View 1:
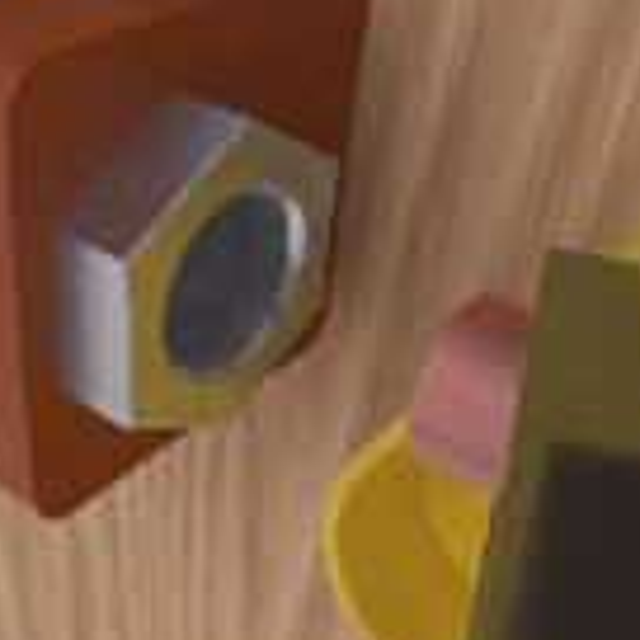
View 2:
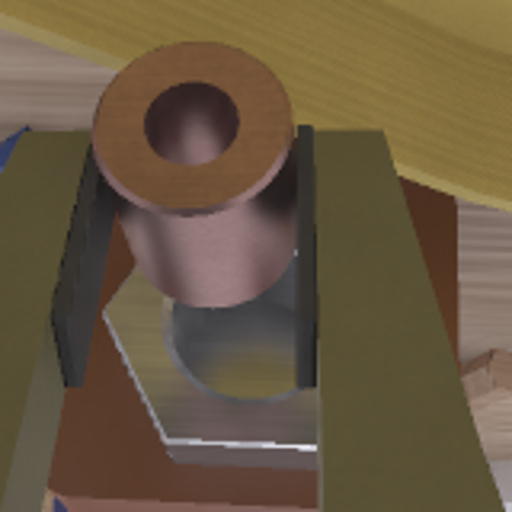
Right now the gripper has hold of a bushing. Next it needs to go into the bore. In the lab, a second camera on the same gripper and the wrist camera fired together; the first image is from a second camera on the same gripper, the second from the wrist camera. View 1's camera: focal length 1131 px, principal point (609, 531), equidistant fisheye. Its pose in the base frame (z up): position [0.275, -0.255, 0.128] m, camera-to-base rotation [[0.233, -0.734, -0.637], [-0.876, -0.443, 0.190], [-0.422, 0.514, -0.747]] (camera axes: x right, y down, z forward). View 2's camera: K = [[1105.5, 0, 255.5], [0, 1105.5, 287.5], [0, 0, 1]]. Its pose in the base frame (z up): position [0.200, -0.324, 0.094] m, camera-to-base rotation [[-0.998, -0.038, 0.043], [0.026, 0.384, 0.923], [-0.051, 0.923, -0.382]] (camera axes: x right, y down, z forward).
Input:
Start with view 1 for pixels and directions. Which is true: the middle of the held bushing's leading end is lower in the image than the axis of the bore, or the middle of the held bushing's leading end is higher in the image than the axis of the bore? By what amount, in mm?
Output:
higher, 1.4 mm
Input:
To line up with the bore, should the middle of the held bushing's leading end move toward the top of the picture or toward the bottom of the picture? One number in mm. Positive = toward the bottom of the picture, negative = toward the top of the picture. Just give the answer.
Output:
1.4
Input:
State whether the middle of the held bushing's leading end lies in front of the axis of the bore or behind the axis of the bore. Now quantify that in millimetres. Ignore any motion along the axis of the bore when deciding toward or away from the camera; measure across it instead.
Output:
in front, 3.4 mm
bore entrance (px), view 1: (237, 286)
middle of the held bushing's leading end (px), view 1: (458, 378)
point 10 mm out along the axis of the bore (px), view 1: (303, 318)
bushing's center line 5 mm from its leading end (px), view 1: (499, 396)
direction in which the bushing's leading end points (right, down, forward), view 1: [-0.88, -0.42, 0.21]
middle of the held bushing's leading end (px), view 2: (214, 229)
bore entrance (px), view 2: (252, 316)
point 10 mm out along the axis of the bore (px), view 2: (249, 289)
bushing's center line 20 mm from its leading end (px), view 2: (194, 137)
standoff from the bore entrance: 31.6 mm
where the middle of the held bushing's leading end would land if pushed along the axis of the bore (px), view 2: (228, 328)
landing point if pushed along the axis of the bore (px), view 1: (227, 268)
